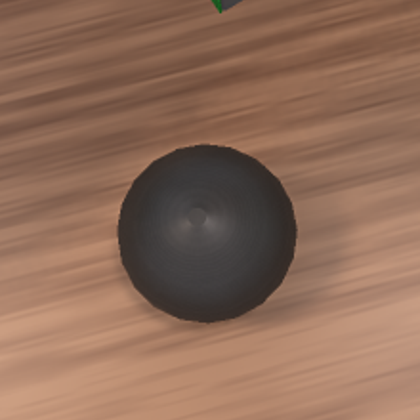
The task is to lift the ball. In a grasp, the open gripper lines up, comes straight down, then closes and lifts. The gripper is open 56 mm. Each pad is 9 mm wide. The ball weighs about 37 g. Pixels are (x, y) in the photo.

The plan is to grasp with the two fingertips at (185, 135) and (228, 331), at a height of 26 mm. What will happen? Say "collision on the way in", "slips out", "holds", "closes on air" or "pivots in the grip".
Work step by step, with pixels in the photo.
Way in: clear.
The fingers overlap it by 23 mm from their tips.
Width at the pads: 48 mm
Once gripped, the pads press on it about 10° from head-on.
Weight: about 37 g
Center of mass: (208, 233), 1 mm horizontally from the middle of where it's gripped
The pads can hold that.
Answer: holds
